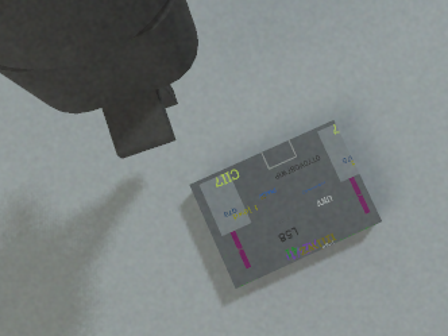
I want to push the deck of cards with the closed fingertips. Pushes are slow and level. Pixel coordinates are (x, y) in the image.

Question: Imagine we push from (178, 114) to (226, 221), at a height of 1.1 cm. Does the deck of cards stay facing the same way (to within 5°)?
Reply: No
